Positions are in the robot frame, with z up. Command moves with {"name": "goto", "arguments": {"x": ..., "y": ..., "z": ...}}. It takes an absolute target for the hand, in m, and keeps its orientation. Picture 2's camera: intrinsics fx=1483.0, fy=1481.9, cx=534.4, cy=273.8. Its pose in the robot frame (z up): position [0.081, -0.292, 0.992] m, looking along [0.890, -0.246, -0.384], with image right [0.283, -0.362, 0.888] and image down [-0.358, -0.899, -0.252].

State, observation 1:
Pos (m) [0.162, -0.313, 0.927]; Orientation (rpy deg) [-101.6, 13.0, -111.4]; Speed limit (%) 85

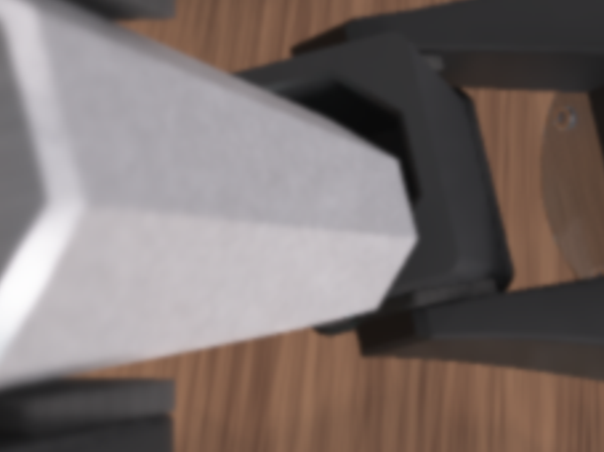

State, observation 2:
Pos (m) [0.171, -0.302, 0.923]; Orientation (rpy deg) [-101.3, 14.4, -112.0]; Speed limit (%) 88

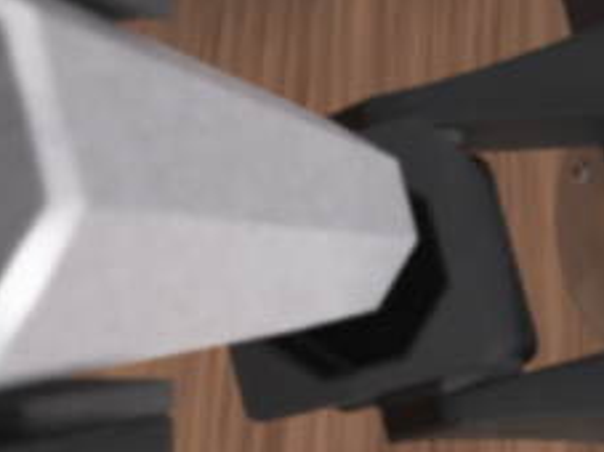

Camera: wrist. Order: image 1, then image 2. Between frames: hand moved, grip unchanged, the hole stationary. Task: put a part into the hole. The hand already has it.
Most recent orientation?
[-101.3, 14.4, -112.0]

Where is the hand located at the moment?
[0.171, -0.302, 0.923]

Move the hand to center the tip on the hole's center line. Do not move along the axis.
{"name": "goto", "arguments": {"x": 0.169, "y": -0.307, "z": 0.923}}
